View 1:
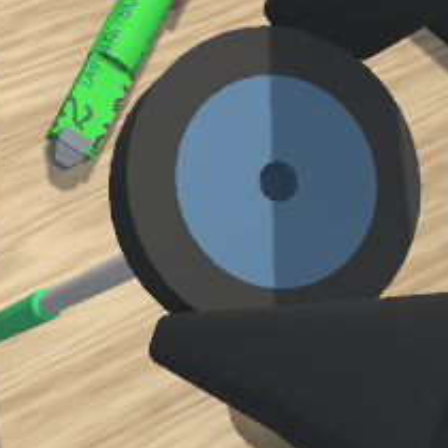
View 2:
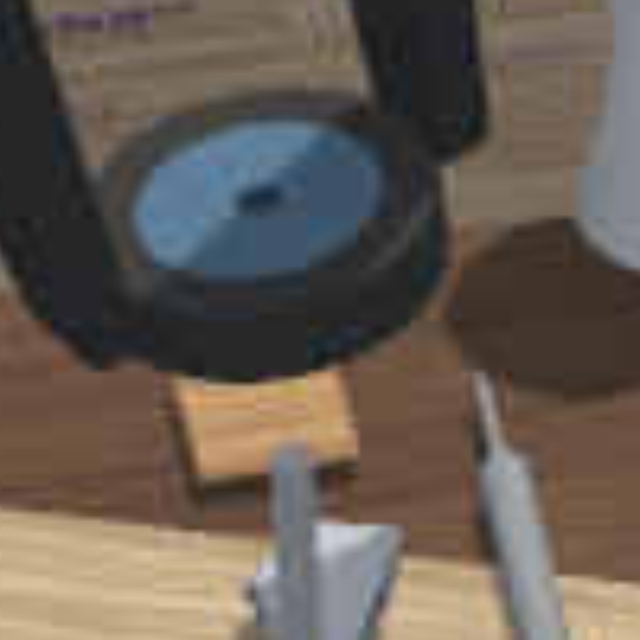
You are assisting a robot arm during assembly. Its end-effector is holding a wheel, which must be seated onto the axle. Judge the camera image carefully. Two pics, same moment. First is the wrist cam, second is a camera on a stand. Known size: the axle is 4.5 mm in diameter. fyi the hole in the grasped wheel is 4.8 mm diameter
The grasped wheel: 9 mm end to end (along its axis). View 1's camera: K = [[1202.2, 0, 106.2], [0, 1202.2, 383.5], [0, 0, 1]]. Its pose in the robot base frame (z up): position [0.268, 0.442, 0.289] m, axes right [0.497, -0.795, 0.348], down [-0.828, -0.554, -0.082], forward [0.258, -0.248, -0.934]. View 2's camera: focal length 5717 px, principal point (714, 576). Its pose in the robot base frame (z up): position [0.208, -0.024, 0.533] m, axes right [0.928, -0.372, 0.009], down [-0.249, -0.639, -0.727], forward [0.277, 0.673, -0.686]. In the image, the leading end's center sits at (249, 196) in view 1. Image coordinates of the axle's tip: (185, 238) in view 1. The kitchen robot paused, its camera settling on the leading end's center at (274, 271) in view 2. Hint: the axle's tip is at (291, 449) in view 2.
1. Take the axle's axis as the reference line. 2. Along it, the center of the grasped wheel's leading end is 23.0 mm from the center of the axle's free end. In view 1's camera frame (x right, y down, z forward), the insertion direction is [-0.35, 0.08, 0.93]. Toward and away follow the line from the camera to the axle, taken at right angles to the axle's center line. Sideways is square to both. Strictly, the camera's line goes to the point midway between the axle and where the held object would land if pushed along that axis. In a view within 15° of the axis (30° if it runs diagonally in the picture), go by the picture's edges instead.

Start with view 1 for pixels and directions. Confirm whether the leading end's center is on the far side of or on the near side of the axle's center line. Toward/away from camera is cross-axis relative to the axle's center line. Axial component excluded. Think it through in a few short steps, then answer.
View 1: leading end at (249, 196), axle at (185, 238)
View 2: leading end at (274, 271), axle at (291, 449)
Let g be the gap along the axis, d the offset away from view 1's camera, and s the offset downward in view 1
s ≈ -1.3 mm
In view 1 it looks 9.4 mm out along the axis: 0.45 g + 0.89 d + 0.01 s = 9.4
In view 2 it looks 18.2 mm out along the axis: 0.74 g - 0.16 d - 0.65 s = 18.2
Solving: g = 23.2 mm, d = -1.2 mm
Answer: Near side
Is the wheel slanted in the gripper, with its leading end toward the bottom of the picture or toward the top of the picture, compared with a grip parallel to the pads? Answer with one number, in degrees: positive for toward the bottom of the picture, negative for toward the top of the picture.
4
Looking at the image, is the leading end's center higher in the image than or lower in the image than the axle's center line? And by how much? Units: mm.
1.3 mm higher
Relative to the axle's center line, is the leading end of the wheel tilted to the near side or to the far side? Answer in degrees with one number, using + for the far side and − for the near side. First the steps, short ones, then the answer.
If it were straight, the wheel would be seen about 30° from end-on
It's seen about 23° from end-on
Its back end leans 30 - 23 = 7° to the near side, so its leading end points to the far side
Answer: 7
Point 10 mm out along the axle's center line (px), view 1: (215, 223)
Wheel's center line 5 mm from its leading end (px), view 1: (264, 188)
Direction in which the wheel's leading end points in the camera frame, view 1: [-0.24, 0.03, 0.97]
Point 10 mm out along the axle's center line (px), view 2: (287, 377)
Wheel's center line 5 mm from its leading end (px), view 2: (265, 233)
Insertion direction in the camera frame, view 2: [-0.01, 0.73, 0.69]
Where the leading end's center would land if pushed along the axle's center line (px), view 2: (283, 440)
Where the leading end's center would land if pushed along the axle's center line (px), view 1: (175, 233)
